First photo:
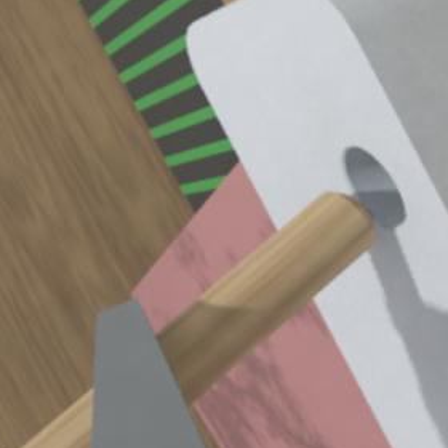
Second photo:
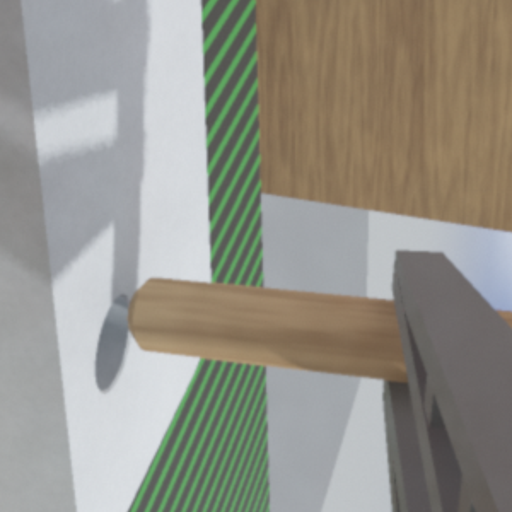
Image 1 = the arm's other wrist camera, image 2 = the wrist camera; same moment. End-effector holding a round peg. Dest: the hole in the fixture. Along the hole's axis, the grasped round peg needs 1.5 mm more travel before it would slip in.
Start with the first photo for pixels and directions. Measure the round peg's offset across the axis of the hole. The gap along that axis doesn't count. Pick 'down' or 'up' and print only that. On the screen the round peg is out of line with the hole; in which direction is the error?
down
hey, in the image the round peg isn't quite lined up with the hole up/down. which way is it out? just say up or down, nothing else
down
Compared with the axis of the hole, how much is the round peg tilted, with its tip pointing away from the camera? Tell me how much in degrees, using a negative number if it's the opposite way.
2
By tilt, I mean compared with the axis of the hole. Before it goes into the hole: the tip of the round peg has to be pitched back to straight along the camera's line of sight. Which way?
Toward the lens
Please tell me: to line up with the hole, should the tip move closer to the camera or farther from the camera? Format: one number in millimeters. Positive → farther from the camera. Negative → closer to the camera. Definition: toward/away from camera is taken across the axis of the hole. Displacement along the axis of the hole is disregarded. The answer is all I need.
-3
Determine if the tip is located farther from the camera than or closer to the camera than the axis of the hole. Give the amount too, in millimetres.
farther, 3 mm
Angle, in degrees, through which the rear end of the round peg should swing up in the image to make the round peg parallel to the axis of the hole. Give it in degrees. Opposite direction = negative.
9
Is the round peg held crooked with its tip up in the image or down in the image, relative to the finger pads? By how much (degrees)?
up, 7 degrees
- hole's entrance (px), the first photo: [372, 188]
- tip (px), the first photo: [355, 212]
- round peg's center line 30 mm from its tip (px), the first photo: [130, 406]
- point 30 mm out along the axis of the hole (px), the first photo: [111, 341]
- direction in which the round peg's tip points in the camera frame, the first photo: [0.77, -0.58, 0.26]
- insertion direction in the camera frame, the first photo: [0.86, -0.46, 0.20]
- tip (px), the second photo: [138, 312]
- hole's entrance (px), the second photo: [114, 343]
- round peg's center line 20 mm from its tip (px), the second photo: [338, 334]
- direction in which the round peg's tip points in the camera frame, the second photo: [-0.93, -0.02, 0.37]
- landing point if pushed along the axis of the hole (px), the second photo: [124, 310]
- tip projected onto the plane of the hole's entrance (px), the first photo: [367, 205]
